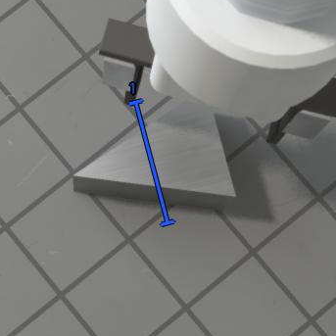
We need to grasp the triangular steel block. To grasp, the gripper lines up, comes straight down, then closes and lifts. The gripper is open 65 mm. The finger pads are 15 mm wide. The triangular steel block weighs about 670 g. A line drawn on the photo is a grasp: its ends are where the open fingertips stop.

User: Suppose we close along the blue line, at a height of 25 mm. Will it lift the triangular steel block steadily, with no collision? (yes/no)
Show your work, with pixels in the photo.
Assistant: Open fingertips: (135, 102) and (167, 222)
Way in: clear.
The fingers overlap it by 15 mm from their tips.
Width at the pads: 36 mm
Once gripped, the pads press on it about 20° from head-on.
Weight: about 670 g
Center of mass: (167, 161), 8 mm horizontally from the middle of where it's gripped
The pads can hold that.
Answer: yes
